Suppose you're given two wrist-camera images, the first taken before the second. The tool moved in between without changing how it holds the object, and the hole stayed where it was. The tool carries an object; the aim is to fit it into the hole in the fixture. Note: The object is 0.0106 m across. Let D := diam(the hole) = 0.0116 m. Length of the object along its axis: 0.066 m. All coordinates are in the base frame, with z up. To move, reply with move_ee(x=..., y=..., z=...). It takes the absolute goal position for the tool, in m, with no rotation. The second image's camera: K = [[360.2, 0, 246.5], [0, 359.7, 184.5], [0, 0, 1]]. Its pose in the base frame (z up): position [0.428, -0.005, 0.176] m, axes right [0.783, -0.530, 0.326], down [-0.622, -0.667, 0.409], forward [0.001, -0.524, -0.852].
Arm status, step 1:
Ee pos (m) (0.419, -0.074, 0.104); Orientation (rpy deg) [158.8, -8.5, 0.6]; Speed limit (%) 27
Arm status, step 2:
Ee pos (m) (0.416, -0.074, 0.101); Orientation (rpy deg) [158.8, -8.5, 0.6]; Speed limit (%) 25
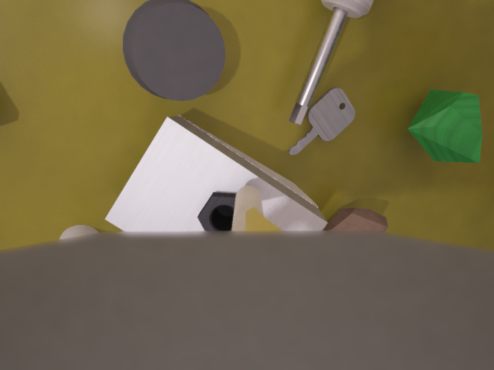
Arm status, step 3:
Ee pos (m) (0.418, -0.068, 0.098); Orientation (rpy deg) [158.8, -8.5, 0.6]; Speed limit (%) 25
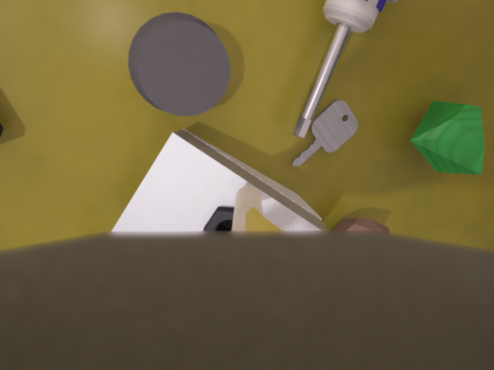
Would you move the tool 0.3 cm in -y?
move_ee(x=0.418, y=-0.071, z=0.098)
